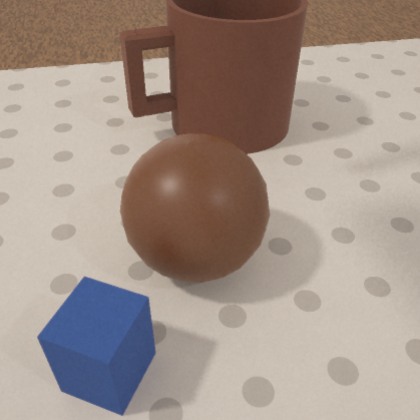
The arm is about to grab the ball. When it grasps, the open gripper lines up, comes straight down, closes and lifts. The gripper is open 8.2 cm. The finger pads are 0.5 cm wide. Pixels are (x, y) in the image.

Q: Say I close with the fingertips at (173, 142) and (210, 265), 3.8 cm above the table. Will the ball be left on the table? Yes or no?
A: No
